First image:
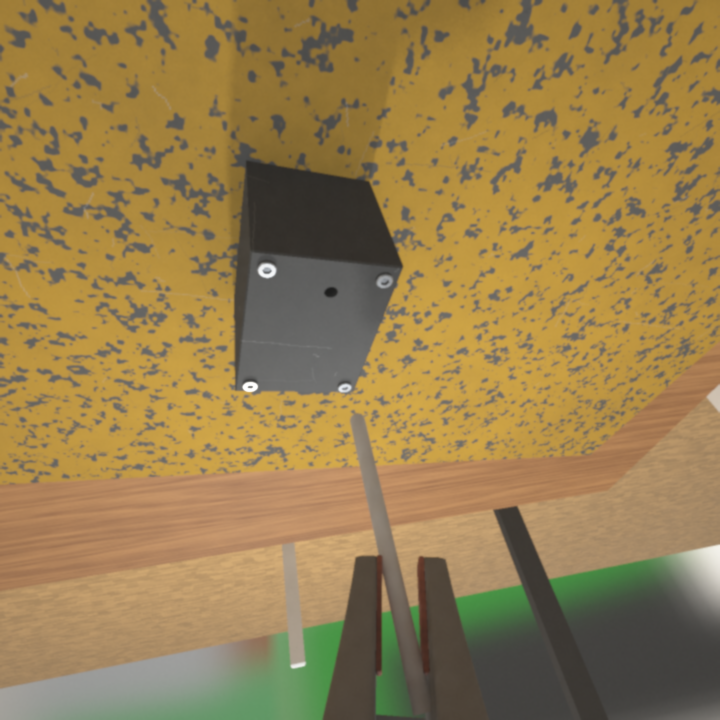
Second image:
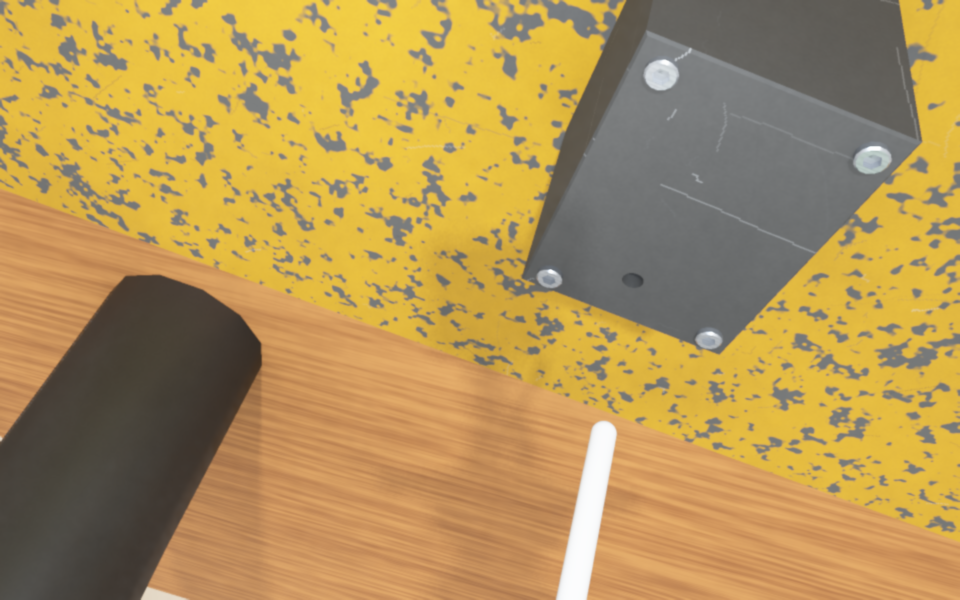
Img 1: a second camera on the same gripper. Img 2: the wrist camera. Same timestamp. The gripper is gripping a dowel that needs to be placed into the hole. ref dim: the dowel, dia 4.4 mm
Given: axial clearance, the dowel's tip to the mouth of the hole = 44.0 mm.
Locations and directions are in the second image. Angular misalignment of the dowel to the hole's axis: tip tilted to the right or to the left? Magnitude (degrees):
right, 0.7 degrees
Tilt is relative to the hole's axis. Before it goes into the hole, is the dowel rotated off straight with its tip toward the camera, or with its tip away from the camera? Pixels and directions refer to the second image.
It's rotated with its tip away from the camera.
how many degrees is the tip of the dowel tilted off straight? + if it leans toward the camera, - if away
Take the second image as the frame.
-2.7°
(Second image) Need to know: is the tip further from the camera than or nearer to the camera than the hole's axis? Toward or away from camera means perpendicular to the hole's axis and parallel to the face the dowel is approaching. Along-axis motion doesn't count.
nearer
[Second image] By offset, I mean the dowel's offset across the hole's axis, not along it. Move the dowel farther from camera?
Yes
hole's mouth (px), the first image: [331, 292]
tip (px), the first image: [356, 414]
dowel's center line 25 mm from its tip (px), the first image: [374, 495]
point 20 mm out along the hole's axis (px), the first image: [340, 334]
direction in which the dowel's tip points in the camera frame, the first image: [-0.20, -0.77, 0.61]
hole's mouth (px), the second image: [632, 280]
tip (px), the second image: [605, 423]
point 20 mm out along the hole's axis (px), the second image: [620, 351]
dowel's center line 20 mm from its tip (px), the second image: [585, 524]
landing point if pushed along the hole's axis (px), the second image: [637, 249]
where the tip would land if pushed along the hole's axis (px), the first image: [334, 312]
